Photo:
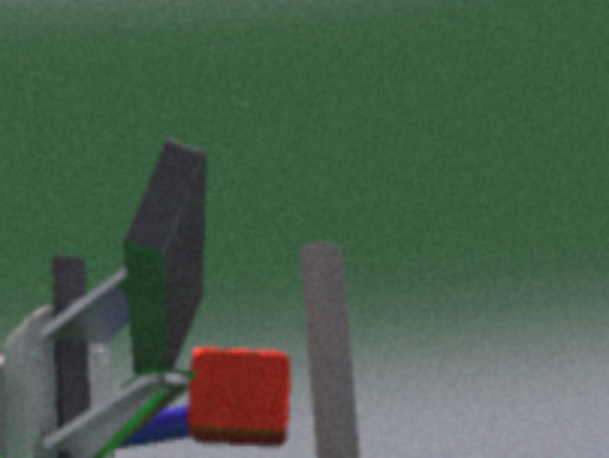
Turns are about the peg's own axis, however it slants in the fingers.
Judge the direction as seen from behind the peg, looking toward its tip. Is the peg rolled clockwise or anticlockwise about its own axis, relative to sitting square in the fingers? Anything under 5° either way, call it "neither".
Anticlockwise
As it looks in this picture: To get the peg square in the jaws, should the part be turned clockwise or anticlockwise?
Anticlockwise
